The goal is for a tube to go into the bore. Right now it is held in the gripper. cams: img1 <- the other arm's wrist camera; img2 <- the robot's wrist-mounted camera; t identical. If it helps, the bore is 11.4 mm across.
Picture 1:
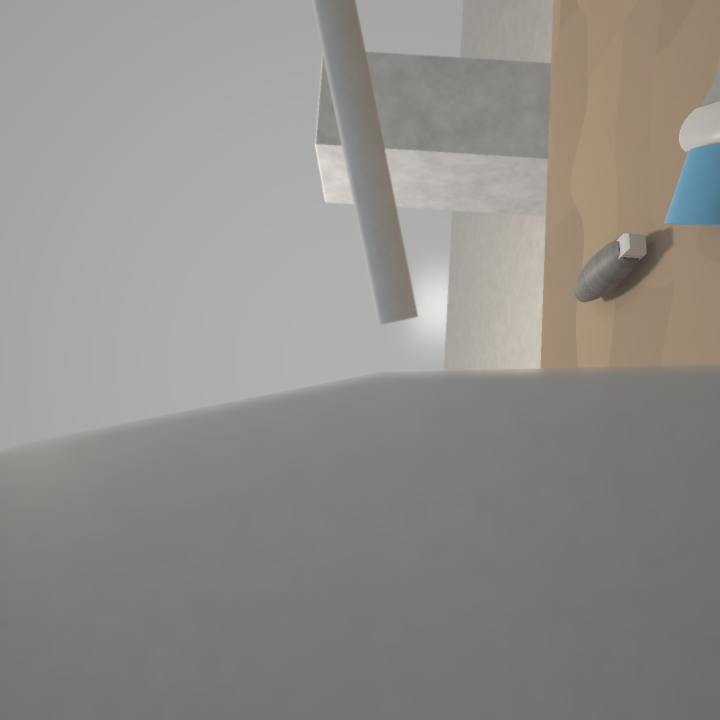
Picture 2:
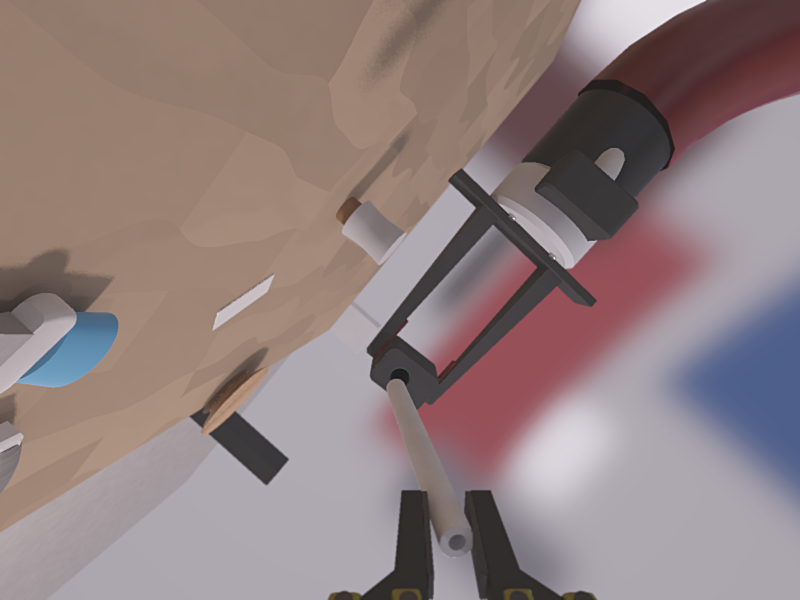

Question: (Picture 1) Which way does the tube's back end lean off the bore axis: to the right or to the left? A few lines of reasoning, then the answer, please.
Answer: Tip at [398, 320]
50 mm back along its center line: [359, 126]
If it were straight, that would be at [375, 136]
The difference has a component of 15.1 px to the left
At about 3.86 px/mm, that's 15.1 / 3.86 = 3.9 mm
Its back end leans asin(3.9 / 50) = 4° that way, so its tip points to the right
Answer: Left

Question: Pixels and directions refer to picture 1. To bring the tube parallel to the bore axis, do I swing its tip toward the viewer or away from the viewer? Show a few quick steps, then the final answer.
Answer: Tip at [398, 320]
50 mm back along its center line: [359, 126]
If it were straight, that would be at [375, 136]
The difference has a component of 14.8 px toward the viewer
At about 2.04 px/mm, that's 14.8 / 2.04 = 7.3 mm
Its back end leans asin(7.3 / 50) = 8° that way, so its tip points away from the viewer
Answer: Toward

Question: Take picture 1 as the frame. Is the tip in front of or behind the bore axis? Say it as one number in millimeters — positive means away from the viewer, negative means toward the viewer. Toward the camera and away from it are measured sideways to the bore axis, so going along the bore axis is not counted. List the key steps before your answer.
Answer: Picture 1: tip at [398, 320], bore at [394, 402]
Picture 2: tip at [395, 388], bore at [399, 377]
Let g be the gap along the axis, d the offset away from picture 1's camera, and s the offset to the right in picture 1
s ≈ 3.6 mm
In picture 1 it looks 20.9 mm out along the axis: 1.0 g + 0.02 d = 20.9
In picture 2 it looks -2.2 mm across the axis (right is positive): -0.7 d - 0.71 s = -2.2
Solving: g = 20.9 mm, d = -0.5 mm
Answer: -0.5
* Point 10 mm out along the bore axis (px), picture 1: [389, 364]
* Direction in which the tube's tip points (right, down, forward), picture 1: [0.20, 0.98, 0.07]
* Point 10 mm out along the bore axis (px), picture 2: [399, 384]
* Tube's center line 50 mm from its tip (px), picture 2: [413, 431]
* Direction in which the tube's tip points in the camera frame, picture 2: [-0.16, -0.19, 0.97]
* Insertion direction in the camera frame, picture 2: [0.00, -0.24, 0.97]
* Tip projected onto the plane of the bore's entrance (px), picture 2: [396, 373]
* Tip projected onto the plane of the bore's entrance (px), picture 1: [408, 401]

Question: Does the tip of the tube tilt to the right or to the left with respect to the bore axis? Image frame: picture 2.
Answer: Left
